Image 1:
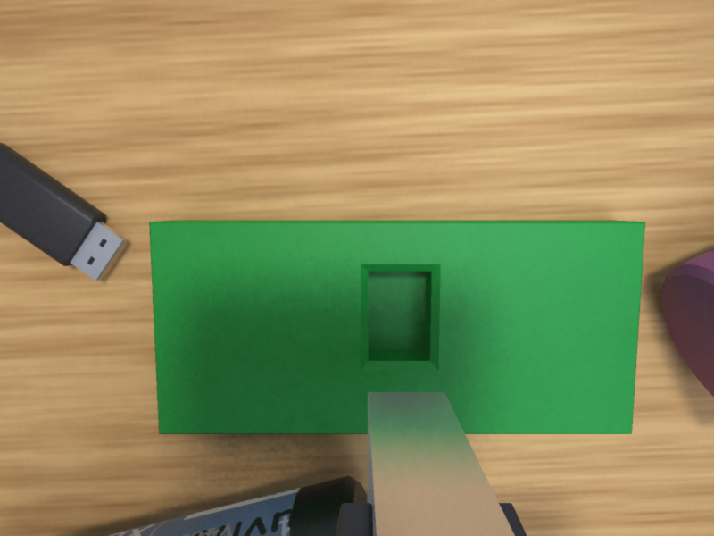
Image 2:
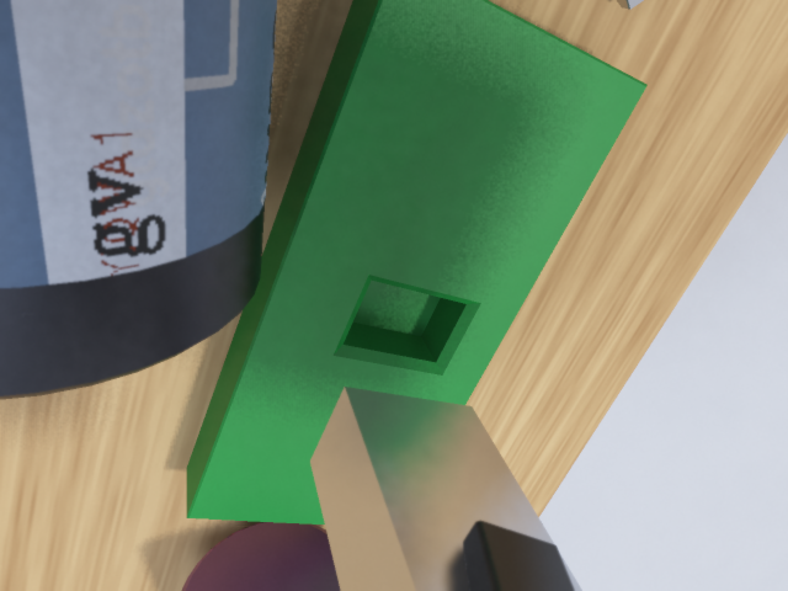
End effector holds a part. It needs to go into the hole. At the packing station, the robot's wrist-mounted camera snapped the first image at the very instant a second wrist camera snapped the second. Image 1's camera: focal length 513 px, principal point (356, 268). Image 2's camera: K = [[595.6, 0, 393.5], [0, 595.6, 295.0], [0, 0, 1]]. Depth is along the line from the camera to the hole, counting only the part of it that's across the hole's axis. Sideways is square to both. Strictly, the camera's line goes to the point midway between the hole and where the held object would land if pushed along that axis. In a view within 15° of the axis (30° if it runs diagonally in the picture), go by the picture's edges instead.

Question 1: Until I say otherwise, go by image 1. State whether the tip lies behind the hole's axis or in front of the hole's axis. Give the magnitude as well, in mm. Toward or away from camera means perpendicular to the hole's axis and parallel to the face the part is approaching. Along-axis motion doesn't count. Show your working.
Image 1: tip at (405, 445), hole at (400, 318)
Image 2: tip at (390, 428), hole at (408, 328)
Let g be the gap along the axis, d the offset away from image 1's camera, and s the offset to the right in image 1
s ≈ -6.6 mm
In image 1 it looks 23.2 mm out along the axis: 0.23 g + 0.97 d + 0.1 s = 23.2
In image 2 it looks 12.4 mm out along the axis: 0.63 g - 0.42 d + 0.66 s = 12.4
Solving: g = 37.1 mm, d = 15.8 mm
So: Behind, 15.8 mm
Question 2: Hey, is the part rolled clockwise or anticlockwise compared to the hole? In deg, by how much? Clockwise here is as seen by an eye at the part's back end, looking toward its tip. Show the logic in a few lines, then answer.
Across its tip, its midline runs from (372, 445) to (437, 445)
Matched to the hole, that would run from (372, 445) to (437, 445)
So it's rolled about 0°
So: 0°
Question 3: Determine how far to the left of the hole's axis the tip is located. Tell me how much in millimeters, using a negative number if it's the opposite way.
6.6
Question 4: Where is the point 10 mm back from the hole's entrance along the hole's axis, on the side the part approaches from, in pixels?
(403, 326)
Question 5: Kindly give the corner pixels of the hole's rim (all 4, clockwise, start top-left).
(368, 271), (432, 271), (431, 363), (368, 363)
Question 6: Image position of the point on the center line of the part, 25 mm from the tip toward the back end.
(421, 523)
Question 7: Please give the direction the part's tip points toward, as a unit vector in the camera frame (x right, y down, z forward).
[0.00, -0.11, 0.99]
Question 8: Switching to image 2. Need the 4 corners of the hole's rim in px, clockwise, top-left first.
(373, 285), (470, 308), (438, 367), (344, 349)
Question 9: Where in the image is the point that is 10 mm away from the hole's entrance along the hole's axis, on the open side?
(423, 355)
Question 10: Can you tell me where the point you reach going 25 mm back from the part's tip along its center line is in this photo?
(448, 569)
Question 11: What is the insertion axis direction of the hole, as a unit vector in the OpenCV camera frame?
[-0.28, -0.50, 0.82]
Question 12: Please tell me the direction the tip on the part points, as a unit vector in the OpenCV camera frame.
[-0.29, -0.51, 0.81]
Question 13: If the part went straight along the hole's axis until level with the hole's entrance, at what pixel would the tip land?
(340, 305)
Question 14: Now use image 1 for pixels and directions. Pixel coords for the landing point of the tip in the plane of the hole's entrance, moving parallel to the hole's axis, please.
(392, 381)
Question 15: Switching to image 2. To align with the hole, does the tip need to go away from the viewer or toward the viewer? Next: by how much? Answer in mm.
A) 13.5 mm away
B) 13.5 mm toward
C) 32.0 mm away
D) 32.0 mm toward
A
